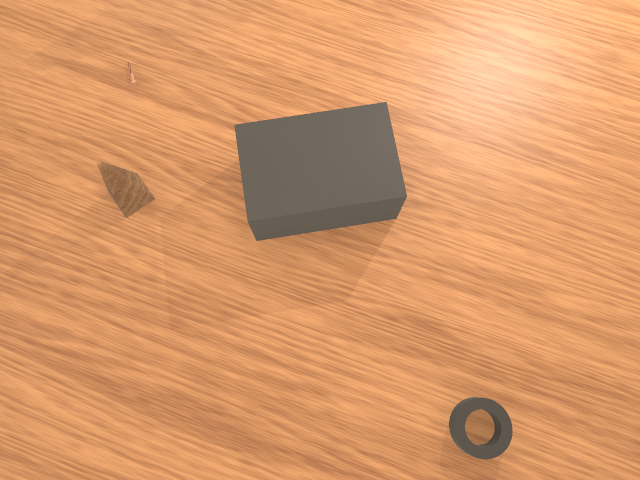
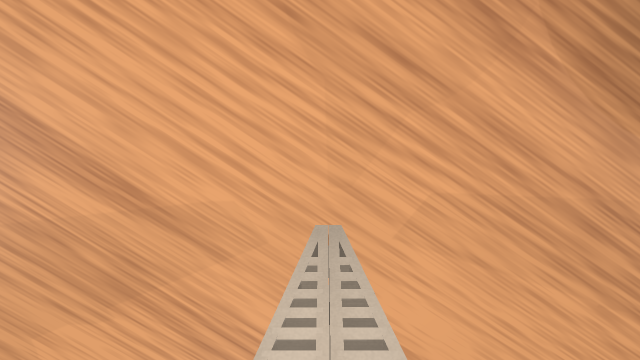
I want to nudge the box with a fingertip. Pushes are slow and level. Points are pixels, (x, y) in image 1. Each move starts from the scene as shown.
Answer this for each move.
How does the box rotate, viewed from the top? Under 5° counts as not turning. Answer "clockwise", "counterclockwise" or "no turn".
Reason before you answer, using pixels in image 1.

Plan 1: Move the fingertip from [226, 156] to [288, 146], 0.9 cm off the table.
Center of mass: [319, 173]
Looking along the push, its line passes 4.5 cm left of the center of mass.
Pushing on the left turns it clockwise.
Answer: clockwise

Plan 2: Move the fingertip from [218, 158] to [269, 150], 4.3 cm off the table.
Center of mass: [319, 173]
Looking along the push, its line passes 2.8 cm left of the center of mass.
Pushing on the left turns it clockwise.
Answer: clockwise

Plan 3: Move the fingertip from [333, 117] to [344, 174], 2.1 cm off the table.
Center of mass: [319, 173]
Looking along the push, its line passes 2.6 cm left of the center of mass.
Pushing on the left turns it clockwise.
Answer: clockwise

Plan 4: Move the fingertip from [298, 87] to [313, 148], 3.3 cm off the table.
Center of mass: [319, 173]
Looking along the push, its line passes 0.1 cm left of the center of mass.
That leaves almost no lever to turn it.
Answer: no turn

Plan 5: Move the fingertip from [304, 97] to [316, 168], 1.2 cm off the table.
Center of mass: [319, 173]
The line of the push goes through the center of mass.
That leaves almost no lever to turn it.
Answer: no turn
